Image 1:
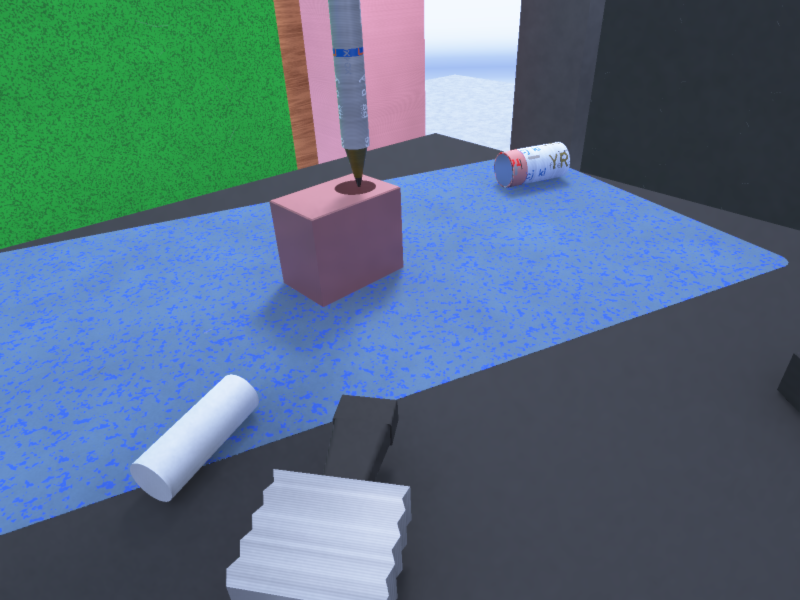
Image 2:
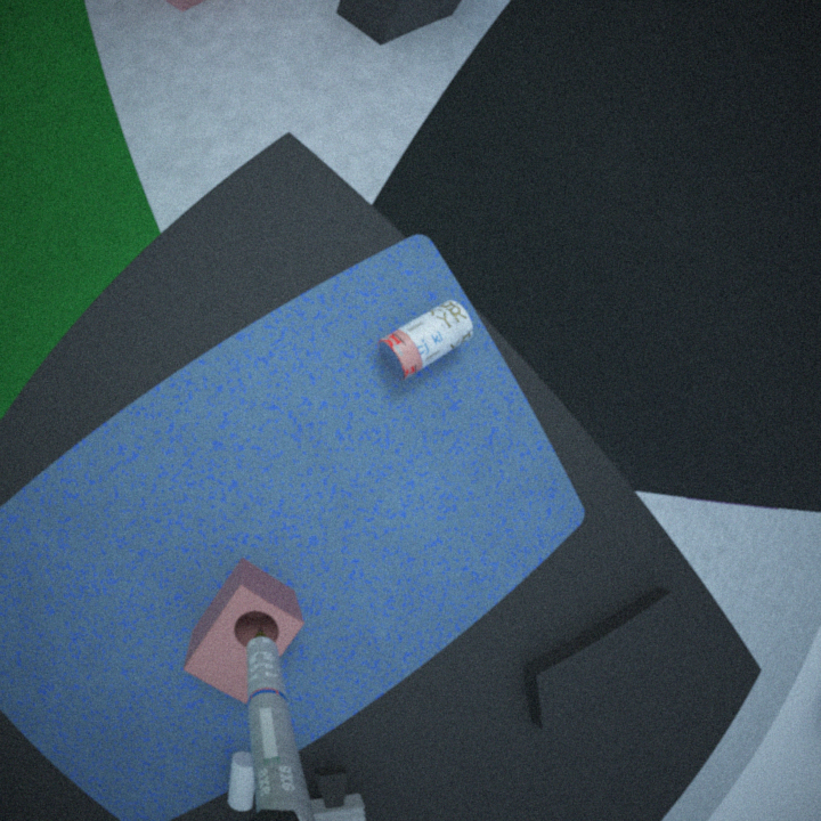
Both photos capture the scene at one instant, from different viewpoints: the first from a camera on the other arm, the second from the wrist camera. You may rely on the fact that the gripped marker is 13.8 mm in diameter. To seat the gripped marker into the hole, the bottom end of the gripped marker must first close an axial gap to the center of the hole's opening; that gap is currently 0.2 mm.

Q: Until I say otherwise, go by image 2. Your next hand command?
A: It's lined up and straight, so guide it straight in.
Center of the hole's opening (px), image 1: [355, 187]
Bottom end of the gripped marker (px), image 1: [359, 186]
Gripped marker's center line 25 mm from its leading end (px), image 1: [355, 137]
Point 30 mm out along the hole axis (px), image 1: [350, 127]
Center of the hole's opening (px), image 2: [256, 631]
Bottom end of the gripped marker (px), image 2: [260, 630]
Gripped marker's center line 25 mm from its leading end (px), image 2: [262, 654]
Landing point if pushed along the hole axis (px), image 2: [260, 630]
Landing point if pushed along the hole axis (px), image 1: [359, 186]
